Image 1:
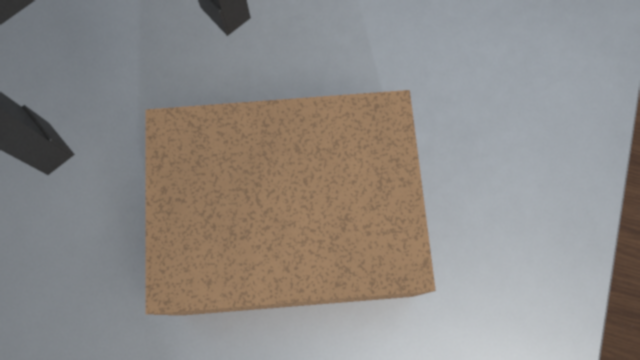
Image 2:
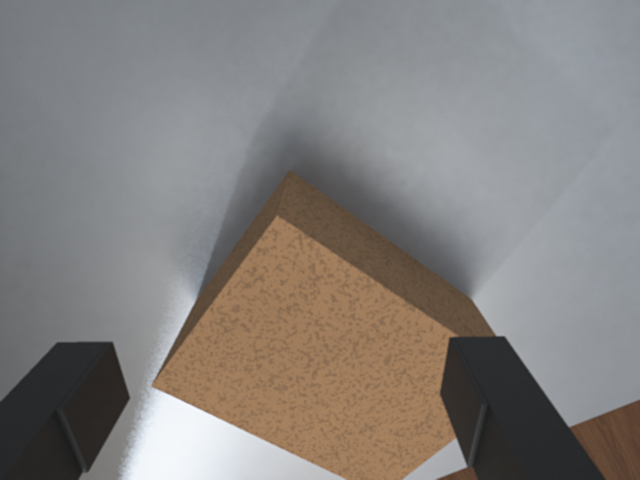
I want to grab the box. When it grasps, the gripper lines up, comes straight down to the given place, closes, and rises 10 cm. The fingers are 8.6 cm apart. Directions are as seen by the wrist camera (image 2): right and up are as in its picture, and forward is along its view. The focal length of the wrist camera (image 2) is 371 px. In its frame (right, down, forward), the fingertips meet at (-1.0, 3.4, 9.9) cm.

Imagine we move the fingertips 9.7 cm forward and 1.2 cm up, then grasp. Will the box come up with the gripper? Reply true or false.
false

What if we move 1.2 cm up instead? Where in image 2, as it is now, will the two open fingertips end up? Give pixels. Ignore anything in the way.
(122, 325) and (443, 320)

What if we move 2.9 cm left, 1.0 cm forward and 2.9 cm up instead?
(43, 259) and (335, 255)
